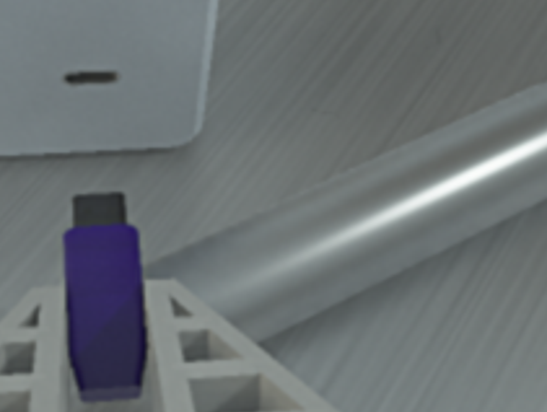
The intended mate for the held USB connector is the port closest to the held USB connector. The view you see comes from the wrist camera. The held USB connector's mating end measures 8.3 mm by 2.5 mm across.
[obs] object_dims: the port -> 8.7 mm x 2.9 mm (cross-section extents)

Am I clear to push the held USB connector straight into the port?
Yes. It's lined up and straight, so guide it straight in.
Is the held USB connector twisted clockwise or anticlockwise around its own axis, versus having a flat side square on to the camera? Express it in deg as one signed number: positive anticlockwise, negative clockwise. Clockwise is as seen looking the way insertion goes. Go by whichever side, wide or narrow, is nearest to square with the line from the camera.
0
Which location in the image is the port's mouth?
[91, 77]
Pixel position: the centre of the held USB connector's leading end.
[98, 196]
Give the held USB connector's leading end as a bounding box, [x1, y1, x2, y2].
[71, 191, 125, 201]
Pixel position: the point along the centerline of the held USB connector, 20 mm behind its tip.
[106, 317]
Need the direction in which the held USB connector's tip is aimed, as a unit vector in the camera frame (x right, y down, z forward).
[-0.09, -0.88, 0.46]
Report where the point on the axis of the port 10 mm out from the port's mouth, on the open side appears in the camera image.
[94, 128]
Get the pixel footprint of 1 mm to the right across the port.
6.1
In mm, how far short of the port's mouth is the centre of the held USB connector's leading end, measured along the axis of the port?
23 mm
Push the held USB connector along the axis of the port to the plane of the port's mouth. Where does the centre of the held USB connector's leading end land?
[91, 77]
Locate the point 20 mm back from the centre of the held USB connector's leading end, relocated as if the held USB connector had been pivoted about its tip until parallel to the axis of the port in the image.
[105, 317]
